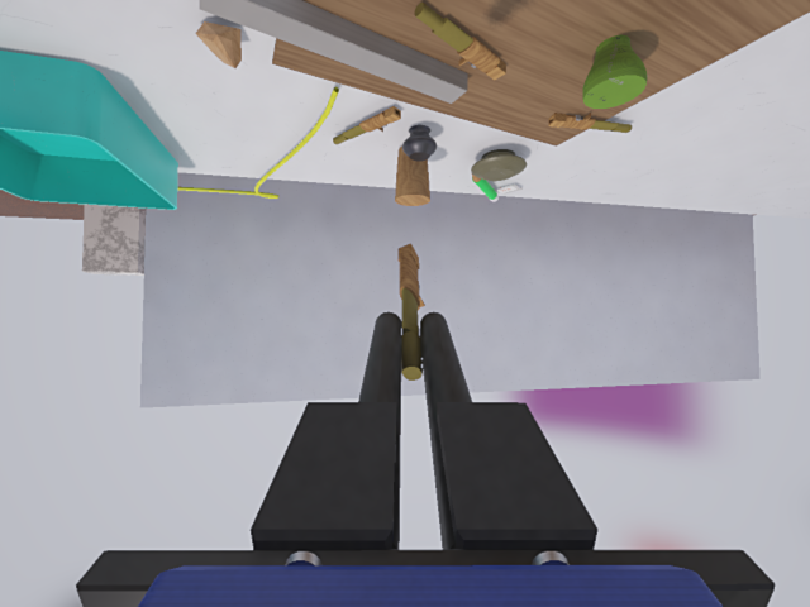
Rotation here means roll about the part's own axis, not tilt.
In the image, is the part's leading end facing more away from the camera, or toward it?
away
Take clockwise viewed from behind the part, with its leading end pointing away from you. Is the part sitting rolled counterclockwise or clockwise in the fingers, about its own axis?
counterclockwise
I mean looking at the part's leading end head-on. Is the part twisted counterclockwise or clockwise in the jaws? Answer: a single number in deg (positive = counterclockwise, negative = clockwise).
-26
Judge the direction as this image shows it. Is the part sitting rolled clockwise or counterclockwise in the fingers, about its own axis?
counterclockwise
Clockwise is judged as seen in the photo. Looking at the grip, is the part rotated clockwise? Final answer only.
no
